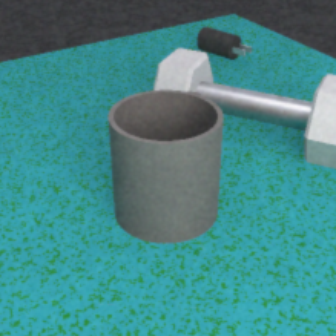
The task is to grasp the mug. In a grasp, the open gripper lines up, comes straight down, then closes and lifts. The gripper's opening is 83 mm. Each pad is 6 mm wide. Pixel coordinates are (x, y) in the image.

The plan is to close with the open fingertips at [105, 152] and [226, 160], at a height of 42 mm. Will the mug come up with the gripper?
Yes.
